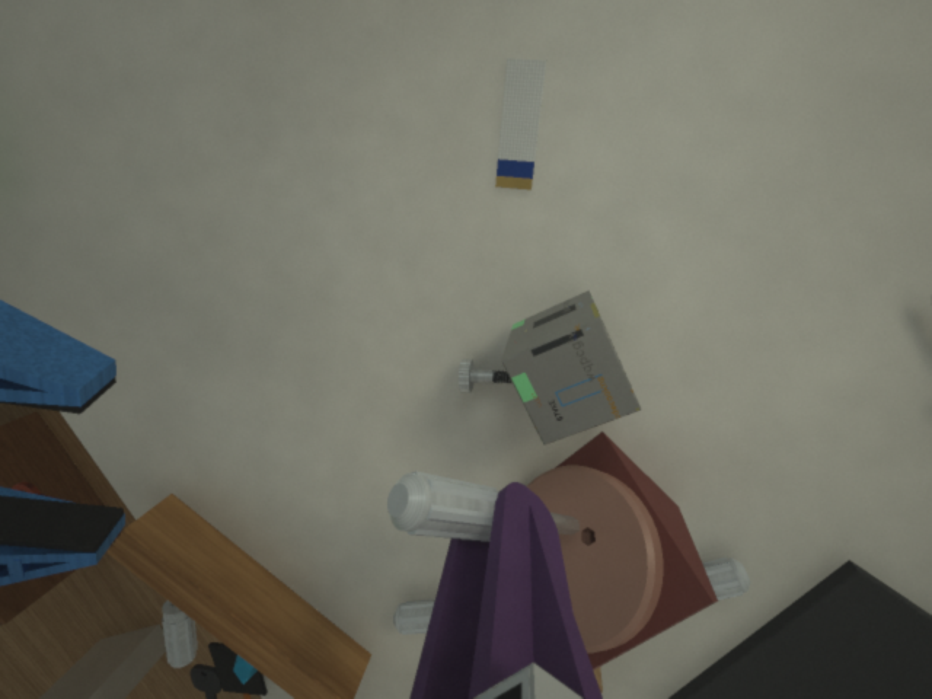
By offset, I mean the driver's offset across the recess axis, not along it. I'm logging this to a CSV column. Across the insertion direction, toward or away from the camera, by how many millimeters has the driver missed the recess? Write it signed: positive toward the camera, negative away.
-1

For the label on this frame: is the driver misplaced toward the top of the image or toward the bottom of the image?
Top
